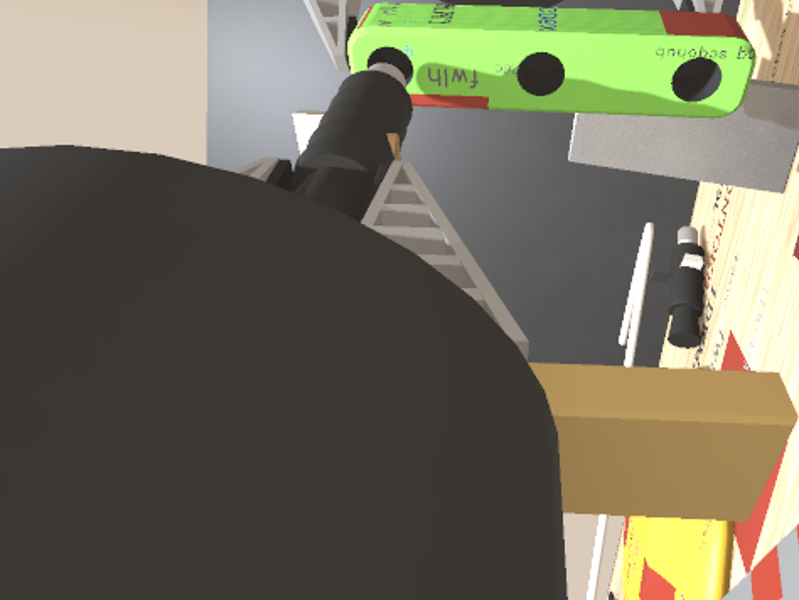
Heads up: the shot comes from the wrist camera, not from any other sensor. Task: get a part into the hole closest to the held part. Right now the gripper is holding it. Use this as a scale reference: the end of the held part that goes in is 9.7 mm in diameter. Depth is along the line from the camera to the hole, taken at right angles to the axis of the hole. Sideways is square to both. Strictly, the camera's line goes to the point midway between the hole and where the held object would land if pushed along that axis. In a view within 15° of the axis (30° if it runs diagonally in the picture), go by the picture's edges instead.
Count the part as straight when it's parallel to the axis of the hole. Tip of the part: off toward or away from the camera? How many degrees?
Away, 5°

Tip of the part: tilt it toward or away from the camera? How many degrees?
Toward, 5°
